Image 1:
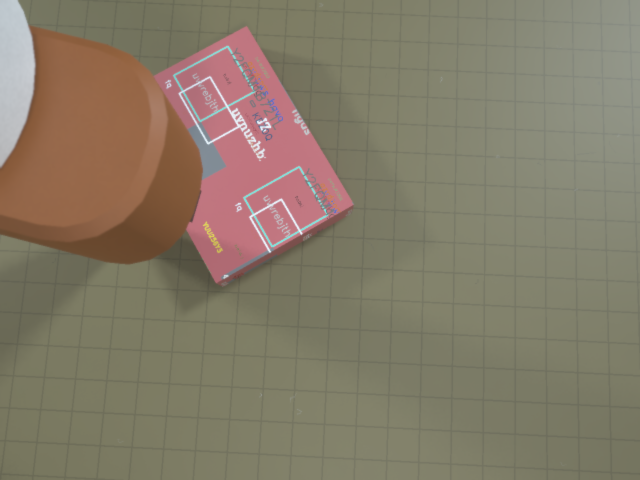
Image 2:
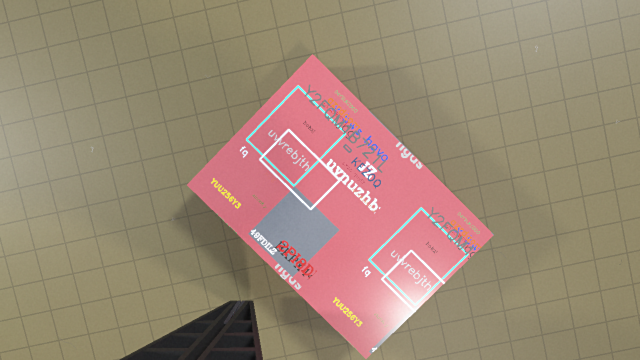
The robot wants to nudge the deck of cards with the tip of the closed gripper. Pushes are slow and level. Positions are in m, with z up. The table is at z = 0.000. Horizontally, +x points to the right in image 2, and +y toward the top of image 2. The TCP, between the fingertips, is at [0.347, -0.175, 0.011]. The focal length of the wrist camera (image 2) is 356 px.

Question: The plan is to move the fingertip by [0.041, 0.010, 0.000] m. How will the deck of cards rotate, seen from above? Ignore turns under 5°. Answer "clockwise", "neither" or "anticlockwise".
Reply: anticlockwise

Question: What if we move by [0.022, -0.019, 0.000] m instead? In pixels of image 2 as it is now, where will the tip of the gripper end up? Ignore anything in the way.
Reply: [297, 359]
